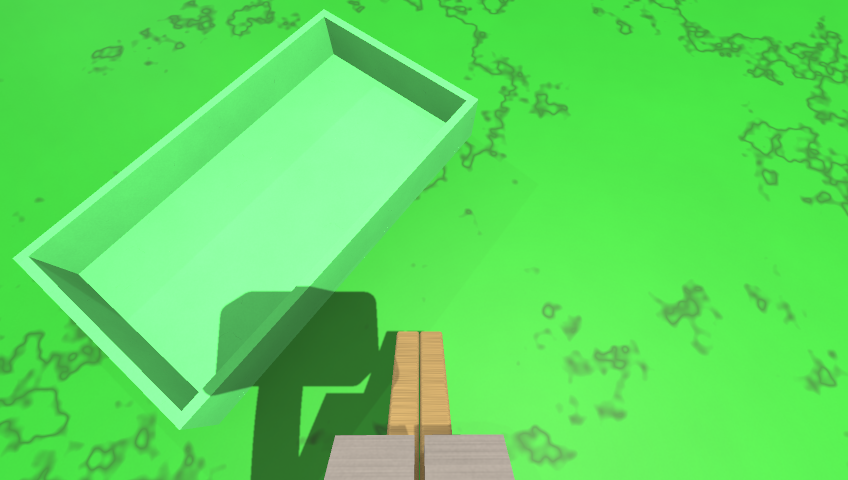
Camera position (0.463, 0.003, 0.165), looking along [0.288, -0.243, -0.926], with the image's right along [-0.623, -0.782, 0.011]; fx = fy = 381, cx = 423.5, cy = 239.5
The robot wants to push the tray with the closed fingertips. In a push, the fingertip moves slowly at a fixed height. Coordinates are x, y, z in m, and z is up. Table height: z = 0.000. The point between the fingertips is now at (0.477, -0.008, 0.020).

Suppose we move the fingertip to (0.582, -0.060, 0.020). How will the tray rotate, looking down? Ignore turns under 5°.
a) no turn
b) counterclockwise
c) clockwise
b

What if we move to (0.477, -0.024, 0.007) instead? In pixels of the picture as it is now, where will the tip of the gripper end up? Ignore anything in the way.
(450, 323)

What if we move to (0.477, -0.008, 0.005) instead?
(419, 350)

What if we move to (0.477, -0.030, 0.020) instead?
(464, 308)
